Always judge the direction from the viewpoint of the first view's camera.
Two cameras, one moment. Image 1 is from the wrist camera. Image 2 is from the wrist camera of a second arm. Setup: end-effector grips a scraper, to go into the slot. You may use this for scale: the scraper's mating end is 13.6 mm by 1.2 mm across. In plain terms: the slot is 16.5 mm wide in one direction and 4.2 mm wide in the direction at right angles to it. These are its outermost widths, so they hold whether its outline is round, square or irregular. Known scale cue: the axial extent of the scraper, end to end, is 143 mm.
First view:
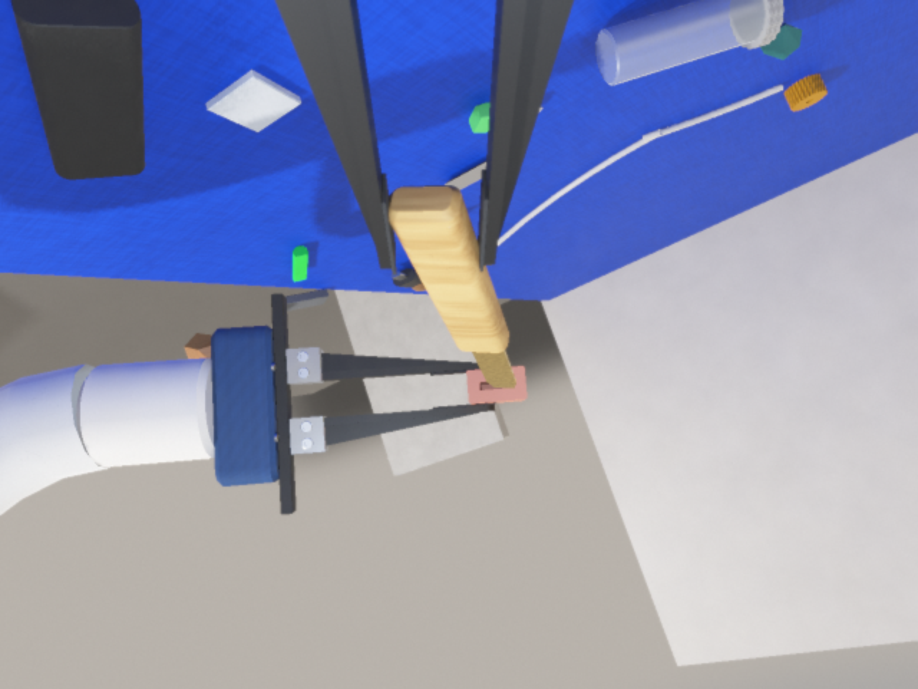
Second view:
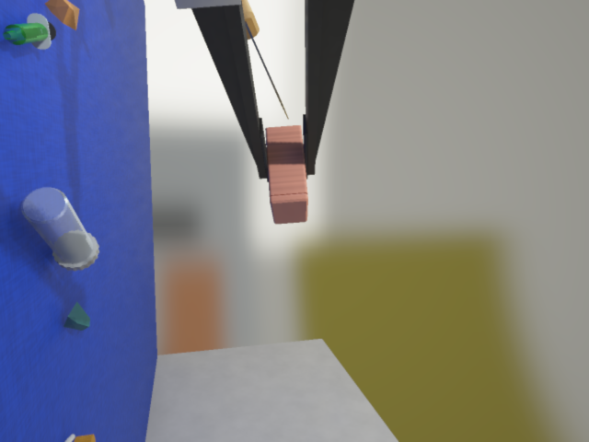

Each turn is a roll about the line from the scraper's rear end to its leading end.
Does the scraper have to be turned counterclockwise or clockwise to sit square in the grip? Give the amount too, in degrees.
11.4° counterclockwise
